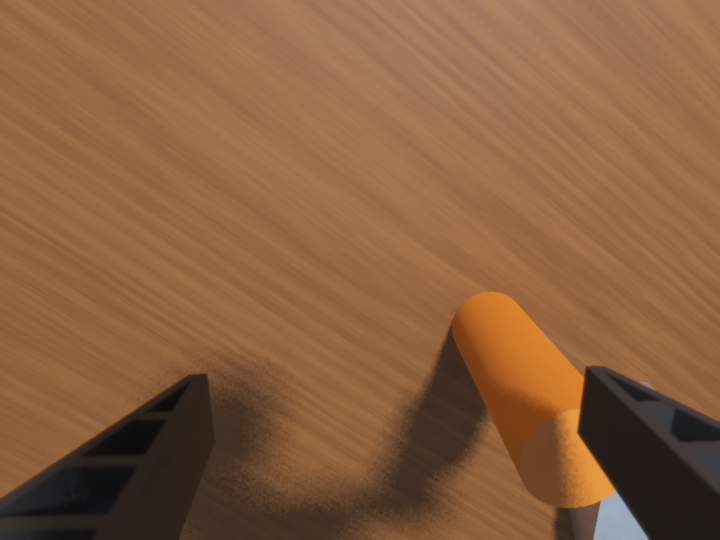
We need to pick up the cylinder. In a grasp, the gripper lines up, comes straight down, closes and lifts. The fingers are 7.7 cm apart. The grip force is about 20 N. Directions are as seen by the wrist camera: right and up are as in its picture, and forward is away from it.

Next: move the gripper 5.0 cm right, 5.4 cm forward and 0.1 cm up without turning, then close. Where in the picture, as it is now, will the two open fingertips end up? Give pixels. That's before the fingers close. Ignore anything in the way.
(422, 359) and (666, 354)

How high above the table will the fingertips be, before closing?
5.2 cm

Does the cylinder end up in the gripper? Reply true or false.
true

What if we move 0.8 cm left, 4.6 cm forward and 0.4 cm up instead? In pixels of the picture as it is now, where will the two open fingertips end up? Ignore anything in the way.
(229, 353) and (488, 348)

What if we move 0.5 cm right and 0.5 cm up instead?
(236, 384) and (605, 377)
